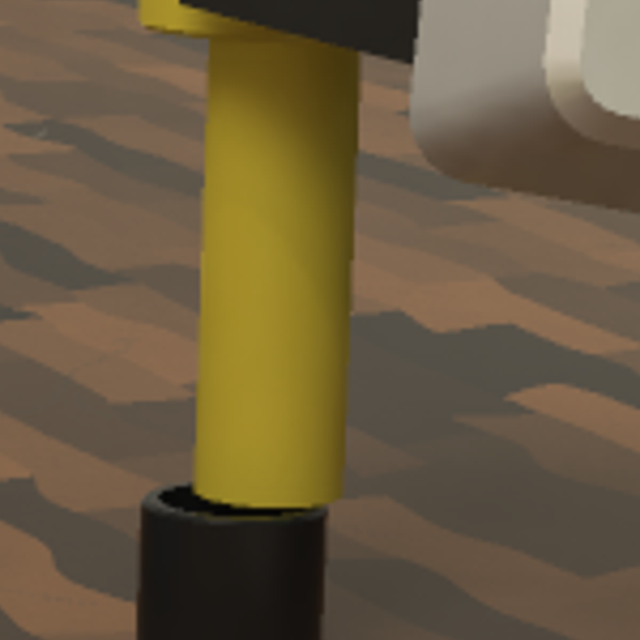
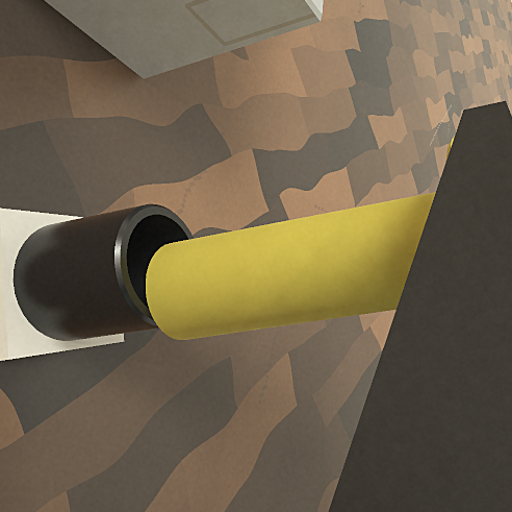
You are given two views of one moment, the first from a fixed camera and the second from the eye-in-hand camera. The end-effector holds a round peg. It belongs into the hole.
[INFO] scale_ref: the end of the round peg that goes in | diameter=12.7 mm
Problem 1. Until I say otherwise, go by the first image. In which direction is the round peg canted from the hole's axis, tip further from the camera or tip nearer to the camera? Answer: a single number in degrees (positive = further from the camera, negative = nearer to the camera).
0.2
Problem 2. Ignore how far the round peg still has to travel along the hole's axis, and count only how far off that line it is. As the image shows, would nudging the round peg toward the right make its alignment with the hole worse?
Yes
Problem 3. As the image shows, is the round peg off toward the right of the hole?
Yes
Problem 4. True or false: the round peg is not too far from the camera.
False
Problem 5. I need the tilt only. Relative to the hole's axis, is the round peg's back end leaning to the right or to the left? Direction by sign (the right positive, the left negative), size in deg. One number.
-0.2
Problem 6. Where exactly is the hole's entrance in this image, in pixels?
(234, 499)
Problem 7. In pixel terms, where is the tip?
(268, 491)
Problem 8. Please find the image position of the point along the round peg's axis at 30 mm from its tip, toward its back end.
(281, 138)
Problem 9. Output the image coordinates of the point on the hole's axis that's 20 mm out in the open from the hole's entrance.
(243, 263)
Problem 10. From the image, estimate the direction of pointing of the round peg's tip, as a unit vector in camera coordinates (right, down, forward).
[-0.03, 0.98, 0.17]
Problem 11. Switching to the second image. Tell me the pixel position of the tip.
(180, 290)
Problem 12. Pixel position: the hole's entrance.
(164, 264)
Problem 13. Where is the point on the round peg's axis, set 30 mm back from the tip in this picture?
(398, 254)
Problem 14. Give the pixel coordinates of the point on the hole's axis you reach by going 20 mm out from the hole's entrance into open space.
(307, 239)
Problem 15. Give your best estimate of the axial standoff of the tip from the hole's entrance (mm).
0.2 mm
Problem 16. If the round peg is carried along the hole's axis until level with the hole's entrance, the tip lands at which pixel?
(179, 291)
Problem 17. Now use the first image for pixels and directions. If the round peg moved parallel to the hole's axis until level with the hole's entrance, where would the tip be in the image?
(268, 493)
